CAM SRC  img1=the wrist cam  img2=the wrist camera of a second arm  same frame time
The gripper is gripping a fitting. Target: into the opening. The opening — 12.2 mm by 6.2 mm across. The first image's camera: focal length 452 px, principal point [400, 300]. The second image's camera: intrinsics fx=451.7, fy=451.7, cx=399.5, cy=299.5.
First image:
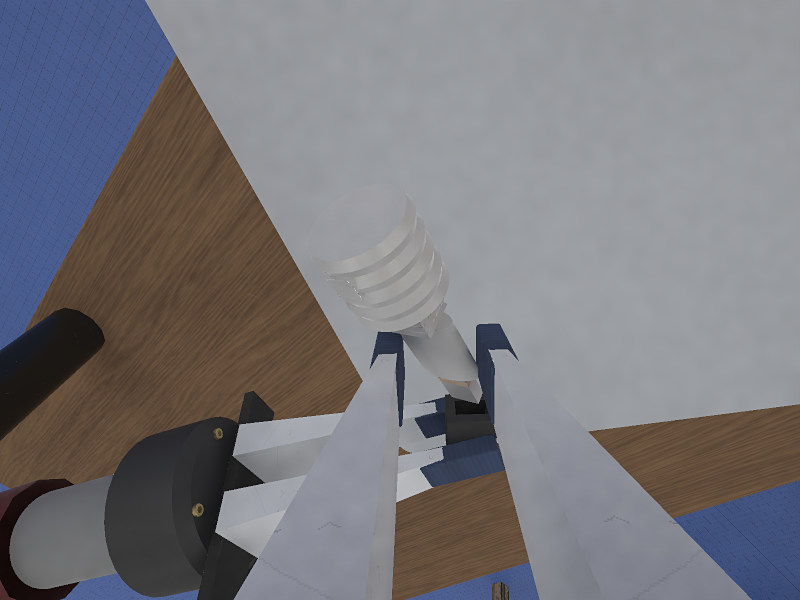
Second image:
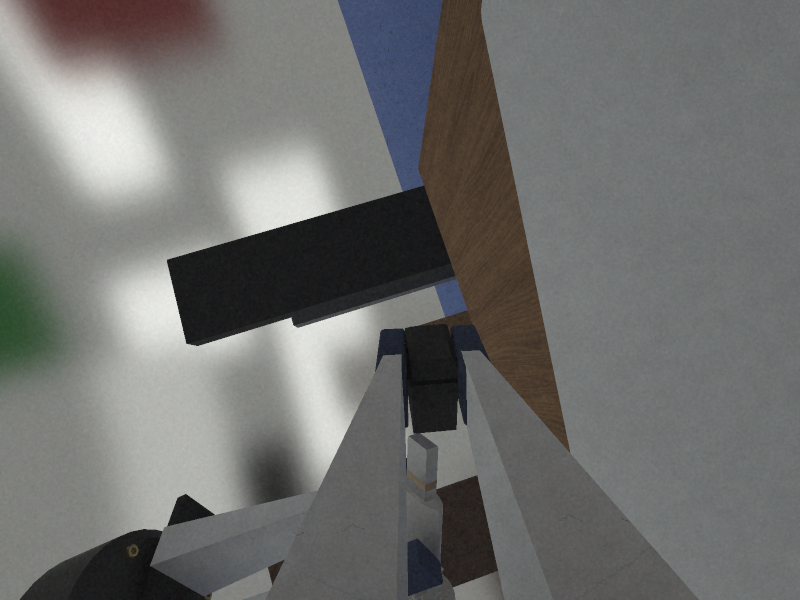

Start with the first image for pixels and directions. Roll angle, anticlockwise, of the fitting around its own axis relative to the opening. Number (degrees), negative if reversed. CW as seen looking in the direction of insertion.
-28

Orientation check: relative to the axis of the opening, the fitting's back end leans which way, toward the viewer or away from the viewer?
Toward

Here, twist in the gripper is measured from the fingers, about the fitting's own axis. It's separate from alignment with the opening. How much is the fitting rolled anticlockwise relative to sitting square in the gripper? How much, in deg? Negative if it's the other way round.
-27

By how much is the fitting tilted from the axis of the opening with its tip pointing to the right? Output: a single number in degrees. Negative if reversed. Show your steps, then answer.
Tip at [467, 395]
50 mm back along its center line: [414, 313]
If it were straight, that would be at [473, 291]
The difference has a component of 56.5 px to the left
At about 3.53 px/mm, that's 56.5 / 3.53 = 16.0 mm
Its back end leans asin(16.0 / 50) = 19° that way, so its tip points to the right
Answer: 19

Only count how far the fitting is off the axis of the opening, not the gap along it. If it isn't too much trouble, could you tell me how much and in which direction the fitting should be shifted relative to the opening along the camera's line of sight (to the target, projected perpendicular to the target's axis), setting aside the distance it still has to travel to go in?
3.2 mm away from the camera

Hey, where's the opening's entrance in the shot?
[471, 407]

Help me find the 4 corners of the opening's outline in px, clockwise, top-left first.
[454, 400], [486, 399], [488, 413], [455, 414]

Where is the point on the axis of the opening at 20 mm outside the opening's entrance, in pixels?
[473, 374]

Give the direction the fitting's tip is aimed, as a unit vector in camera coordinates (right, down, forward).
[0.40, 0.61, 0.68]

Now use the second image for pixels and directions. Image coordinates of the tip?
[422, 440]

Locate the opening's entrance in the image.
[430, 409]

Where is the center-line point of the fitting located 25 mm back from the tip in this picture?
[420, 507]

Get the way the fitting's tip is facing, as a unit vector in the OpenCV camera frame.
[0.02, -0.98, -0.21]

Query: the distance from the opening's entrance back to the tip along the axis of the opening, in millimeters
12.2

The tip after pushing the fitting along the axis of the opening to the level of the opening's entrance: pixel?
[422, 415]

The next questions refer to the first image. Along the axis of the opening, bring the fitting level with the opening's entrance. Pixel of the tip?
[466, 413]

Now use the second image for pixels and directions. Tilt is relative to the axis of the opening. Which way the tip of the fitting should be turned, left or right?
It should be turned to the left.

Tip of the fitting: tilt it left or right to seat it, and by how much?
Left by 3°
